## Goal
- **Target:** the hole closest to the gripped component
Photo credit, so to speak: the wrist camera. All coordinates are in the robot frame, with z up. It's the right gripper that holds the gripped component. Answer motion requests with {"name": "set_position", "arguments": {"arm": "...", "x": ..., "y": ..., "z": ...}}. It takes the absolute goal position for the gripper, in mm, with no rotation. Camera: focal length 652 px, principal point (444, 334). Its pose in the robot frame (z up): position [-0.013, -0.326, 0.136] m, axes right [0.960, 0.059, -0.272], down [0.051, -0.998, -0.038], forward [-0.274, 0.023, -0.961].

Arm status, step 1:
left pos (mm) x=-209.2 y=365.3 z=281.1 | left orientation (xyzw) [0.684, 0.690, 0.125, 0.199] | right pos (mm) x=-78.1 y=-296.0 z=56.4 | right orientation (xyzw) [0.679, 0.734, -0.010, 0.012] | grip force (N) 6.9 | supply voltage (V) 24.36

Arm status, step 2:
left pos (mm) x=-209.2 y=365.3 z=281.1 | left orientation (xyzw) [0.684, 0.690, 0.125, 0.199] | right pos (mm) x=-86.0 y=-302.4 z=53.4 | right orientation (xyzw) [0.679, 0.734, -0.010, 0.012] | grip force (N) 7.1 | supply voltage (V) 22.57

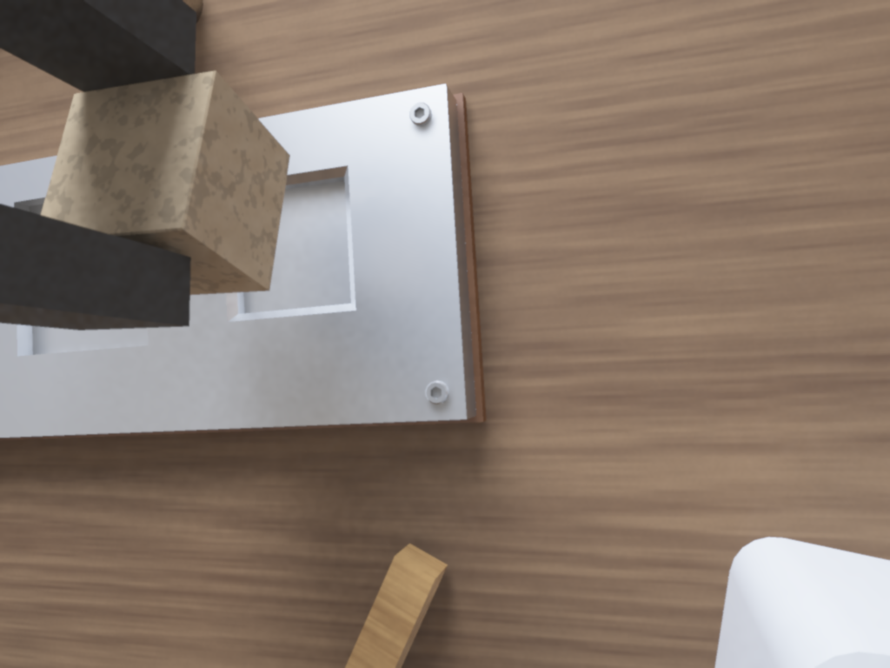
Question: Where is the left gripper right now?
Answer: x=-209.2 y=365.3 z=281.1
